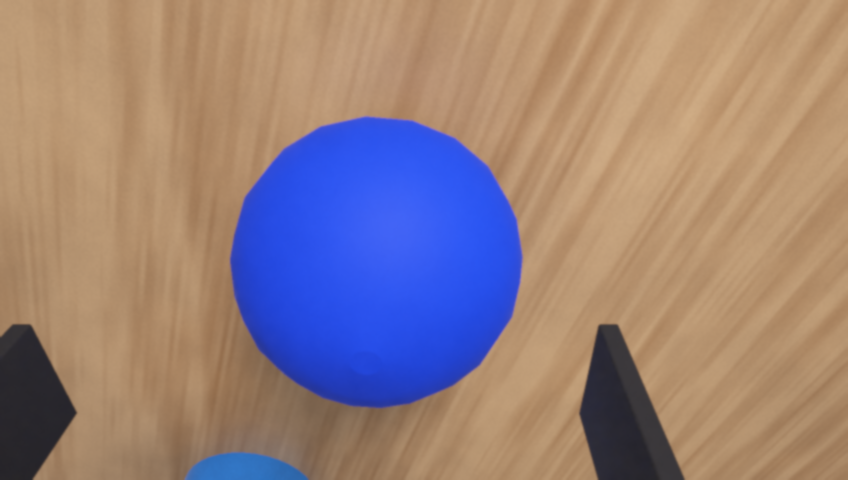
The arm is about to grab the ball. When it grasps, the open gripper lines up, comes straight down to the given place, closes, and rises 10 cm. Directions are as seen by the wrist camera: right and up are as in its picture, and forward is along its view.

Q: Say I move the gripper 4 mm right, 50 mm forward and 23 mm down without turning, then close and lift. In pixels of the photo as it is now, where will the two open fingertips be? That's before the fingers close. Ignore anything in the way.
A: (196, 412) and (548, 413)

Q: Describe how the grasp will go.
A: It slips out as the fingers close.

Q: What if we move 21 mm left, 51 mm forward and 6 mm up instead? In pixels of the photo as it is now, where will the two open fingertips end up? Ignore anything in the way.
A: (104, 303) and (455, 303)

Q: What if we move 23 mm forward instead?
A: (124, 347) and (557, 347)

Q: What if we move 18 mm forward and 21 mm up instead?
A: (112, 253) and (561, 253)

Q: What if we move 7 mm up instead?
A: (55, 334) and (587, 334)
